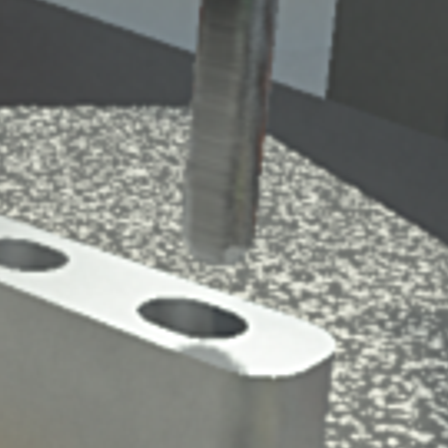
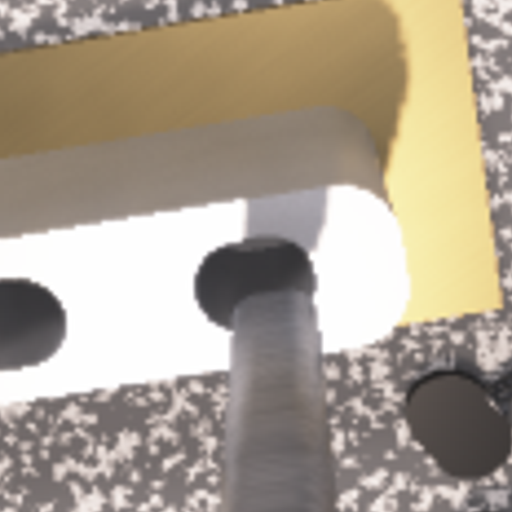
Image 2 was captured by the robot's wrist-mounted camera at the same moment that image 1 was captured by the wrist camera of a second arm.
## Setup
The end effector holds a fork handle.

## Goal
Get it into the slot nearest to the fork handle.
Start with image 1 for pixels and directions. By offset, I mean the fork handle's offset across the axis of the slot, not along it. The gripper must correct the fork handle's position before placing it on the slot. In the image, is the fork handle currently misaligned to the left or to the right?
To the right
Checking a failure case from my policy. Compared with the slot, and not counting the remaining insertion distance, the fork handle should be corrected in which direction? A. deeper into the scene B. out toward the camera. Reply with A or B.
A
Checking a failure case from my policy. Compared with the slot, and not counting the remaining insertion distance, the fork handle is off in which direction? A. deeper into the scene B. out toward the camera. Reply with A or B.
B
